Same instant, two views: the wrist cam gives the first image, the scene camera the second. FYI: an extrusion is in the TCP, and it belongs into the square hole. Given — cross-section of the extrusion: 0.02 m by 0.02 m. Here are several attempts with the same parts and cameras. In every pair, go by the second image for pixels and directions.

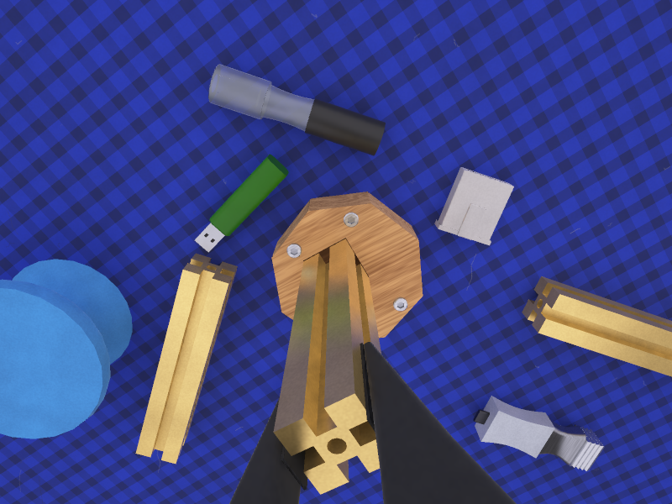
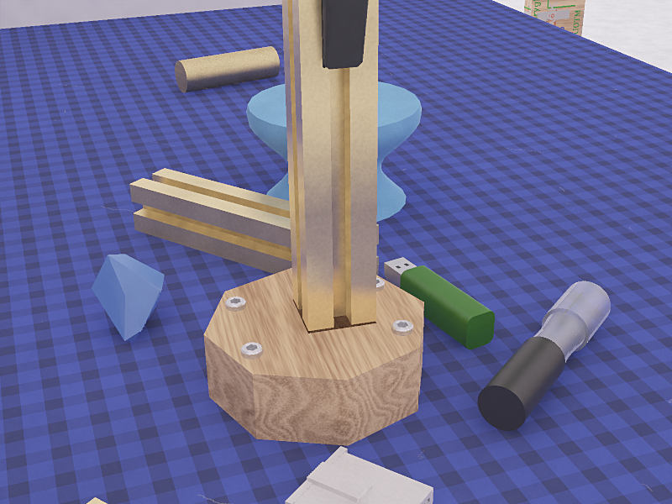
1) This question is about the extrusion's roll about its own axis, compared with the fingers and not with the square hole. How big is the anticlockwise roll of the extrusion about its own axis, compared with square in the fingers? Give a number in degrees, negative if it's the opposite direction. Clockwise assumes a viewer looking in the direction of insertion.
0.0

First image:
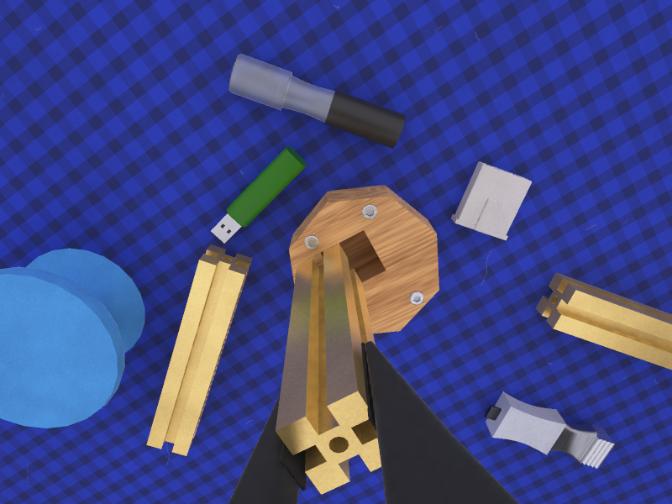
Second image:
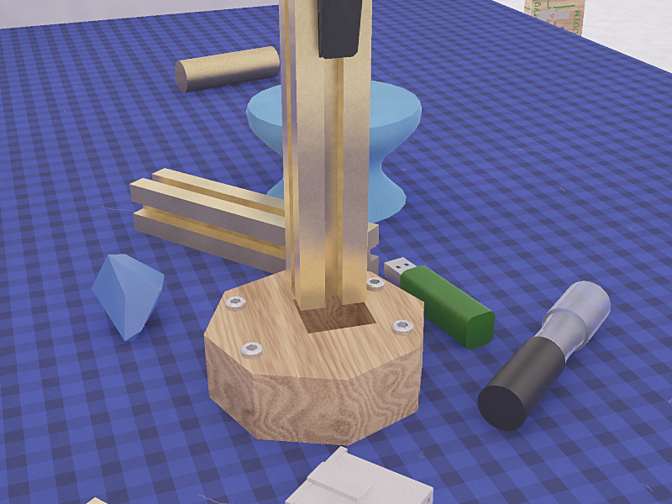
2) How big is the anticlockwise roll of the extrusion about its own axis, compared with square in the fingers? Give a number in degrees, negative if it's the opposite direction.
-1.0
